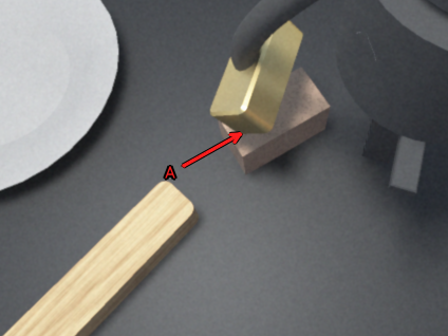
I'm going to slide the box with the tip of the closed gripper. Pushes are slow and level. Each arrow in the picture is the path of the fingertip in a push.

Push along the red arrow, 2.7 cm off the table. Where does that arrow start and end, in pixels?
From (183, 165) to (239, 134)

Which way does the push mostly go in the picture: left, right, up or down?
right

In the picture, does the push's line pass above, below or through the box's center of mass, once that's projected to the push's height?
Through it

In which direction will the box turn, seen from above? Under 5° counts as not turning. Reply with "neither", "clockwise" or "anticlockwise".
neither
